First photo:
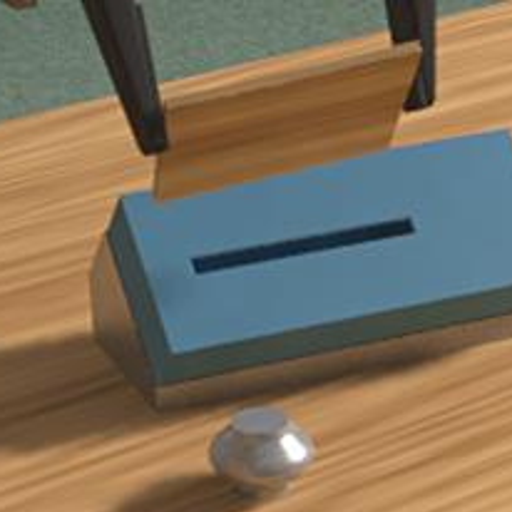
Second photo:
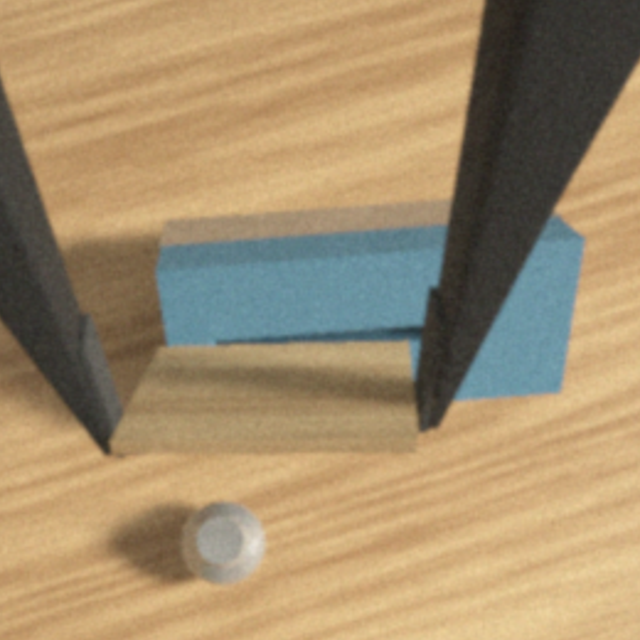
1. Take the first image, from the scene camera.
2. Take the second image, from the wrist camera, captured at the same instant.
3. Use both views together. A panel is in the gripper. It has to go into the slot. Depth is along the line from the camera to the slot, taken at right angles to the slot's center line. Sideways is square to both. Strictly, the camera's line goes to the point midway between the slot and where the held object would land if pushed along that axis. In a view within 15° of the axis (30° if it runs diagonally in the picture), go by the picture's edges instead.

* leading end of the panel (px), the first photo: (271, 171)
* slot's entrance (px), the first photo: (304, 245)
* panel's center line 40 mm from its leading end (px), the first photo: (291, 86)
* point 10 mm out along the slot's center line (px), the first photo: (315, 226)
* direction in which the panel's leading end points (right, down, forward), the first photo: [-0.14, 0.27, 0.95]
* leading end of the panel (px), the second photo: (282, 349)
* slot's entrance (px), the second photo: (326, 341)
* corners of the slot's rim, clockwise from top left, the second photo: (213, 342), (438, 324), (437, 339), (215, 357)
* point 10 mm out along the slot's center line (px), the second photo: (330, 356)
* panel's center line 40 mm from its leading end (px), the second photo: (264, 434)
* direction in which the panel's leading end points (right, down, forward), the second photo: [0.07, -0.59, 0.81]
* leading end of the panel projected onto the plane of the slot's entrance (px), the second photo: (277, 310)
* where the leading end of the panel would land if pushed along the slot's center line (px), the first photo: (247, 220)

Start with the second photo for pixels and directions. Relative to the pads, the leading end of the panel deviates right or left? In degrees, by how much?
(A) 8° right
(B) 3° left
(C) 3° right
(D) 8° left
A

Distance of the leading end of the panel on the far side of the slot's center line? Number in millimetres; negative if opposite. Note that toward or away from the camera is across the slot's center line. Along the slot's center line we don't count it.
-10.9

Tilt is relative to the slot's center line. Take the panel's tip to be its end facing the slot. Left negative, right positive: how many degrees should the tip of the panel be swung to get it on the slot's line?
-8°

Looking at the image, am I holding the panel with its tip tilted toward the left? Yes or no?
No

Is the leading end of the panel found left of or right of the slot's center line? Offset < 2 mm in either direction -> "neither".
left

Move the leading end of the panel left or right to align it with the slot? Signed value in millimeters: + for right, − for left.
+11.2

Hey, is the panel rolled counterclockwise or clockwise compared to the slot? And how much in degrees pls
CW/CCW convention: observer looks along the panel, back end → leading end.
0°

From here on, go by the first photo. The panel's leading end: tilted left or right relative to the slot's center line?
right
